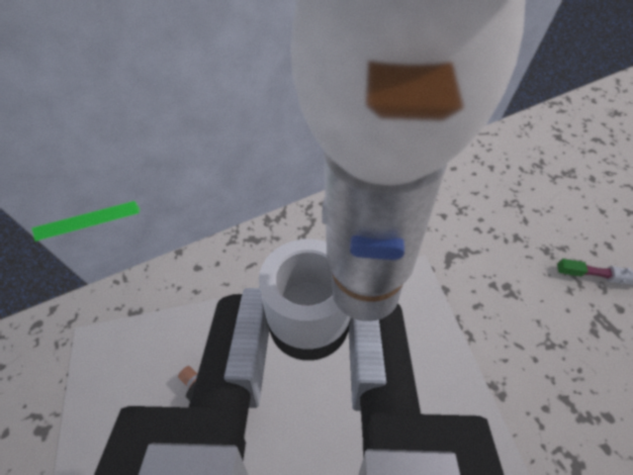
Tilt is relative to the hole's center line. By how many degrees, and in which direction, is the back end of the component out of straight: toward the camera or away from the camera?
1.7°, toward the camera

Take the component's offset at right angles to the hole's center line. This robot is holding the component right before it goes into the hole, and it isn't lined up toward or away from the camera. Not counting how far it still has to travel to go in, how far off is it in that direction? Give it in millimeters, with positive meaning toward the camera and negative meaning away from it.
+4.8 mm

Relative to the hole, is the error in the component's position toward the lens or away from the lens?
Toward the lens

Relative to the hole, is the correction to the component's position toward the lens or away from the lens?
Away from the lens

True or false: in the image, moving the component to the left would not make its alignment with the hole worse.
True

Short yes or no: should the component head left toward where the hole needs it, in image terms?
Yes

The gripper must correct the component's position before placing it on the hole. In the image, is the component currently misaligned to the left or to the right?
To the right

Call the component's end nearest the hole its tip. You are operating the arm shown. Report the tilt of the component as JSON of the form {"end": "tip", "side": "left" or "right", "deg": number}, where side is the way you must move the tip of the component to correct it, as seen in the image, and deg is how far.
{"end": "tip", "side": "left", "deg": 1.6}

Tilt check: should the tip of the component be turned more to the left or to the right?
left

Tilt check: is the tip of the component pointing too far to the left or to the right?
right
